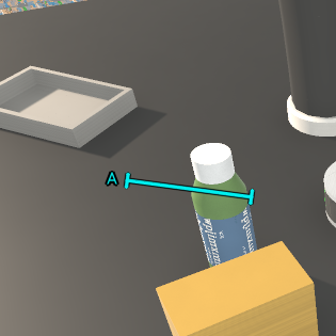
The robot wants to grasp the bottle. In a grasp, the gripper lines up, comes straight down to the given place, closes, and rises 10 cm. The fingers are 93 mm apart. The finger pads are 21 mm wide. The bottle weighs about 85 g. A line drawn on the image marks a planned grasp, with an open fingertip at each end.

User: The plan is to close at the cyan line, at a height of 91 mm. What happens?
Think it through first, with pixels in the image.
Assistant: Open fingertips: [127, 180] and [251, 197]
Way in: clear.
The fingers overlap it by 20 mm from their tips.
They only catch its edge, so the first finger pushes it aside.
Answer: A finger catches its edge, and pushes it aside.
